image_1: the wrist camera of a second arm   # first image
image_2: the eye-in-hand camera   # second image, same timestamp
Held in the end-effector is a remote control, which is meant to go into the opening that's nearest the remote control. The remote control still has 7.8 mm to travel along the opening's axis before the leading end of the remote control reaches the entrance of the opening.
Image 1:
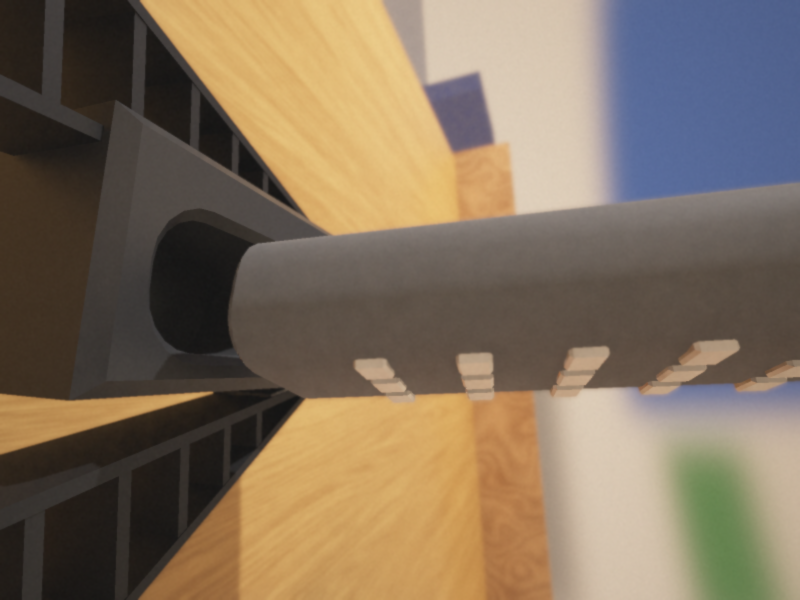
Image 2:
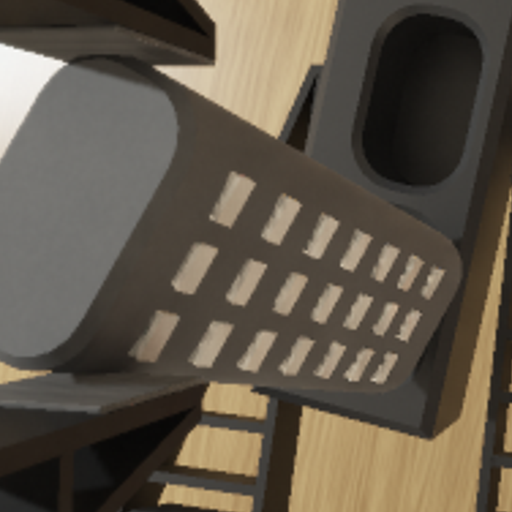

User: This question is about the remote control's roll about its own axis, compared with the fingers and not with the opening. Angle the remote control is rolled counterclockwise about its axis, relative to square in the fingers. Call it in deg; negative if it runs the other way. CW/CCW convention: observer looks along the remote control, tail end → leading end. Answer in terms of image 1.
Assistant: -26
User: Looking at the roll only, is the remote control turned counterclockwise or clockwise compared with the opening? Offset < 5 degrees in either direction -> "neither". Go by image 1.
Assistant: clockwise
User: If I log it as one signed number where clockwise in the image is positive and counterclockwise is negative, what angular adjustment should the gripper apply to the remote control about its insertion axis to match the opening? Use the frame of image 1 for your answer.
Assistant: -15°
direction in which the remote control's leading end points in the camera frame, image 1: [-0.98, 0.08, 0.19]
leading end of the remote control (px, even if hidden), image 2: (392, 306)
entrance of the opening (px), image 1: (243, 295)
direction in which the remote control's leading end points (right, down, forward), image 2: [0.25, 0.20, 0.95]
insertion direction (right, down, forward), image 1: [-0.94, 0.01, 0.33]
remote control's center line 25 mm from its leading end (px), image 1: (445, 317)
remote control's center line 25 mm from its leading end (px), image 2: (342, 291)
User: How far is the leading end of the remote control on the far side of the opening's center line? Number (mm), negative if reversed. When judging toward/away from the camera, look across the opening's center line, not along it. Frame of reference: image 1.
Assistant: -1
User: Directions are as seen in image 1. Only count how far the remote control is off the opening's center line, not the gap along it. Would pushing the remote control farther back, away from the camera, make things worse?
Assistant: No
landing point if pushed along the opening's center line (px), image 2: (403, 303)
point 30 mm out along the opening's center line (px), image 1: (422, 292)
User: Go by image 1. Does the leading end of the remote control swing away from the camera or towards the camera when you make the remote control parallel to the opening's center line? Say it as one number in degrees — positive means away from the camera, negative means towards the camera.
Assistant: 8
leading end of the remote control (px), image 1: (282, 328)
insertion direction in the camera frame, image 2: [0.20, 0.05, 0.98]
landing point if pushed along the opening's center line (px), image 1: (240, 328)
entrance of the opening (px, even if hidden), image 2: (375, 297)
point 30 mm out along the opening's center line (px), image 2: (324, 307)
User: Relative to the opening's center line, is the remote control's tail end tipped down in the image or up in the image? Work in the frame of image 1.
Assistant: up
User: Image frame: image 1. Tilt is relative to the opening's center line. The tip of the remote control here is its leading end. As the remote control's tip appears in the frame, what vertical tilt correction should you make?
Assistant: Tip tilted up
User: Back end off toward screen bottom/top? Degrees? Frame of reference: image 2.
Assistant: Toward screen top, 9°
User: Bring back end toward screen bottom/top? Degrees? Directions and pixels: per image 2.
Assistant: Toward screen bottom, 9°
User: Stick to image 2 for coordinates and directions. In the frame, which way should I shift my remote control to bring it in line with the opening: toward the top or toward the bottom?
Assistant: top
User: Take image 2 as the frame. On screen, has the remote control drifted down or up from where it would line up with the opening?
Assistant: Down
